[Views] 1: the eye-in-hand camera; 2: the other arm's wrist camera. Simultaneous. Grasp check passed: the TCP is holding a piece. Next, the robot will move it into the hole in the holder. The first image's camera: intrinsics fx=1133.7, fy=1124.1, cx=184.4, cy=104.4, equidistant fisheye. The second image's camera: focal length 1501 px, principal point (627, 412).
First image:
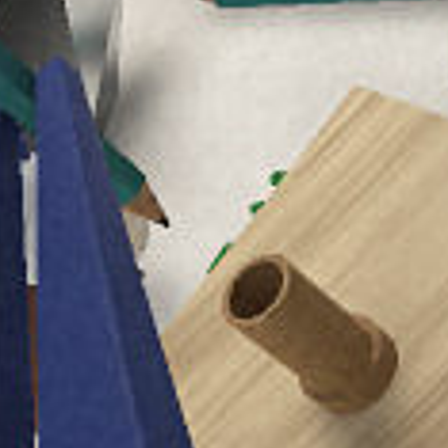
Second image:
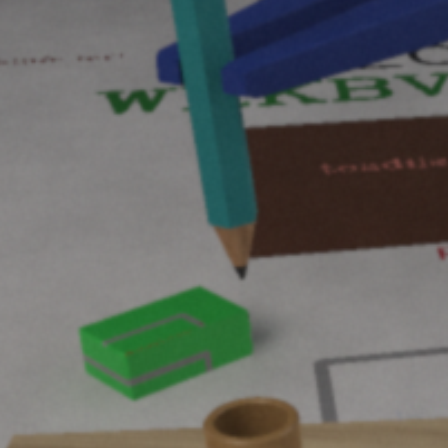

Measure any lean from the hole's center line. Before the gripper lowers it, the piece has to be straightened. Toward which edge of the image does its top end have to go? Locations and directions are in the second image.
Right

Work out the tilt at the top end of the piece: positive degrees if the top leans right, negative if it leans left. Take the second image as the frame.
-2°

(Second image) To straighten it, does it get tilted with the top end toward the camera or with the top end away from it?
Top away

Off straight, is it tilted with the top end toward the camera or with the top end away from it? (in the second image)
Top toward

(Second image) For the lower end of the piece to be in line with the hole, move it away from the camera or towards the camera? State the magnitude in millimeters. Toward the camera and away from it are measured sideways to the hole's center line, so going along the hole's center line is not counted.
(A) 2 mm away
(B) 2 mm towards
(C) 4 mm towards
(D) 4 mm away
B

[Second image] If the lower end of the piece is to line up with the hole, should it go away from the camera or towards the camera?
towards
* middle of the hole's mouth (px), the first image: (254, 289)
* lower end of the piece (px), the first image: (168, 225)
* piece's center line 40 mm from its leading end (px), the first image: (8, 83)
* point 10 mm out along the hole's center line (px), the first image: (222, 263)
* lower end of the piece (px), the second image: (242, 278)
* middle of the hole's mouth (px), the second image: (251, 418)
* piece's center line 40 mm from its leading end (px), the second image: (205, 44)
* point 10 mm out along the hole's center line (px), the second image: (245, 367)
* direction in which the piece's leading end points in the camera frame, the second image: [0.01, 0.85, 0.52]
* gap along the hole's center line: 26 mm
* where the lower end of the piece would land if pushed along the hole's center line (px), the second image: (258, 413)
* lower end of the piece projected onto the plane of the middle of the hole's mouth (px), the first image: (256, 297)
